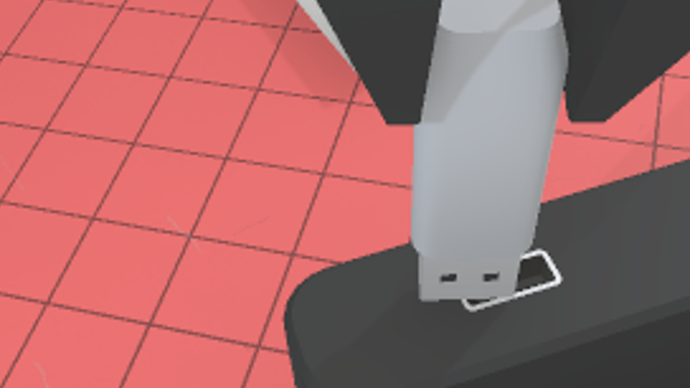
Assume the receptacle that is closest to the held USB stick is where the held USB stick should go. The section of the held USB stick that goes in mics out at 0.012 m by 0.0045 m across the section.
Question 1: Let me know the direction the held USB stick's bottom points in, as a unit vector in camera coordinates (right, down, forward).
[0.06, 0.60, 0.80]
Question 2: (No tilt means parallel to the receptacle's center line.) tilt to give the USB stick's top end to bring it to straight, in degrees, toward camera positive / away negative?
-6°
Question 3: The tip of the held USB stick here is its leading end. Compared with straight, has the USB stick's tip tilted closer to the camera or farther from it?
Farther from the camera.
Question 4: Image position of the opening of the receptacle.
(506, 279)
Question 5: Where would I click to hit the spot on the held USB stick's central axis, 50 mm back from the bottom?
(496, 14)
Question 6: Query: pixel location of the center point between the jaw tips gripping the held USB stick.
(488, 70)
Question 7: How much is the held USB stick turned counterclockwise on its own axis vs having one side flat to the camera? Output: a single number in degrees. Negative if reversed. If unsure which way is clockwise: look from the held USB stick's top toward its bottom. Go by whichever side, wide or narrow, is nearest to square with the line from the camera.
10
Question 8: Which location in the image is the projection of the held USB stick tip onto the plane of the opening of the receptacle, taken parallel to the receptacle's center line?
(465, 292)
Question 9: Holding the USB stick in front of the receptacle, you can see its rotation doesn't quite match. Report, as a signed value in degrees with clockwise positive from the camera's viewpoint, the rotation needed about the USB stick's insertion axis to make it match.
-17 degrees
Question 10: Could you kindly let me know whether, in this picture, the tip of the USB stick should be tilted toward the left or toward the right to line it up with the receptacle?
The tip should be tilted toward the right.
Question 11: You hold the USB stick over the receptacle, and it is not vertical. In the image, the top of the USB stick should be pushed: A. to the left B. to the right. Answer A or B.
A
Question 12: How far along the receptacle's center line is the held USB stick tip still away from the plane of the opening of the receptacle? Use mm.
1.6 mm
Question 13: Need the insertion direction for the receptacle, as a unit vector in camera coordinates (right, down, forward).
[0.09, 0.68, 0.73]
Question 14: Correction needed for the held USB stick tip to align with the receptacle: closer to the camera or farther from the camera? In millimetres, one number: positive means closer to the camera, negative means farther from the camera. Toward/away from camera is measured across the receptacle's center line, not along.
-2.4
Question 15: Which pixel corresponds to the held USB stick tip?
(465, 284)
